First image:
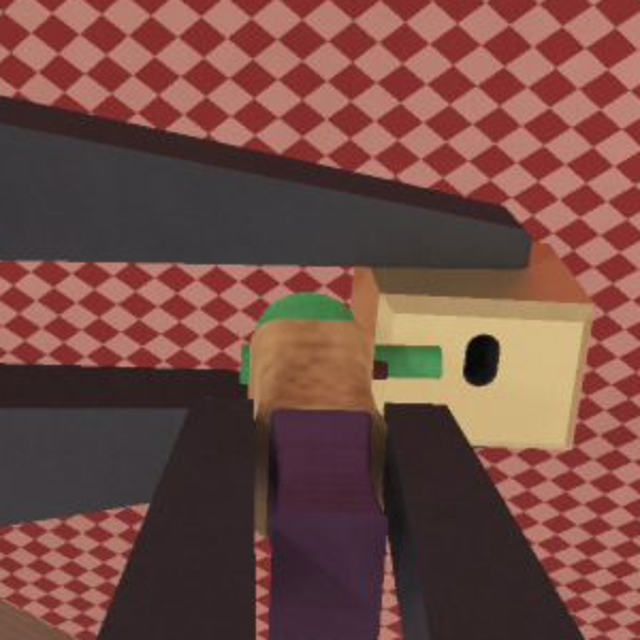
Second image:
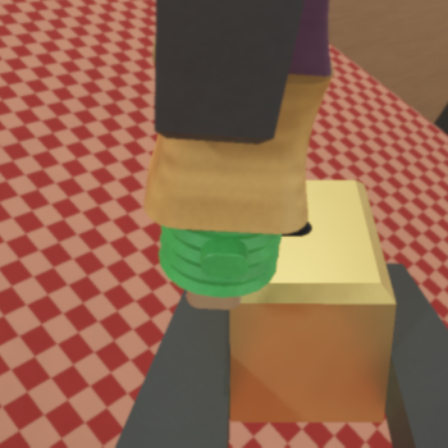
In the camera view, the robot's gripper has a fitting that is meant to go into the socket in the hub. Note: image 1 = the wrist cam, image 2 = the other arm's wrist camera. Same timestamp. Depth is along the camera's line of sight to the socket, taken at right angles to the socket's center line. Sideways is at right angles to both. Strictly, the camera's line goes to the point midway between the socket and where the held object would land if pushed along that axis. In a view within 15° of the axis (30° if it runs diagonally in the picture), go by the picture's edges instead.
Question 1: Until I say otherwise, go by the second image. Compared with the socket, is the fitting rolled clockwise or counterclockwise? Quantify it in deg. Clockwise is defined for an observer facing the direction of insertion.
counterclockwise, 3.0 degrees
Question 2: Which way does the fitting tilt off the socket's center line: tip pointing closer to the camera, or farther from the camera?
farther
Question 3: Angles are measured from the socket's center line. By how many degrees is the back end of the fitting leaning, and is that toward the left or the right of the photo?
5.9°, toward the right.
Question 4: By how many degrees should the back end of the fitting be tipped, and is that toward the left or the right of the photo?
5.9°, toward the left.
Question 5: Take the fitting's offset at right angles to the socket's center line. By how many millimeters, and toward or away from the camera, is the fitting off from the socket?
28 mm toward the camera.
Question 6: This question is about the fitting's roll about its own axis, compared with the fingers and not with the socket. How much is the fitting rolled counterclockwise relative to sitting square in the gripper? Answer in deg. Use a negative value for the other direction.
0.0
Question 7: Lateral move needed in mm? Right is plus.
10 mm
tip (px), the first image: [304, 312]
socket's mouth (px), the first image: [481, 360]
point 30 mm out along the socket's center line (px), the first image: [538, 475]
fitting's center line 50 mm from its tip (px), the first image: [326, 581]
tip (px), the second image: [213, 299]
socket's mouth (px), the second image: [286, 227]
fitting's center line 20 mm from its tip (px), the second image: [229, 163]
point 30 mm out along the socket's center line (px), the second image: [291, 56]
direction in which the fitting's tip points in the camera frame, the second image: [-0.11, 0.89, 0.44]
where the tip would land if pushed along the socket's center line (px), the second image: [214, 356]
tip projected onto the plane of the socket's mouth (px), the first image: [298, 284]
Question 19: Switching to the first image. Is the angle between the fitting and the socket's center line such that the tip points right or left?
right
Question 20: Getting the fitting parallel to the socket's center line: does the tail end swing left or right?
right
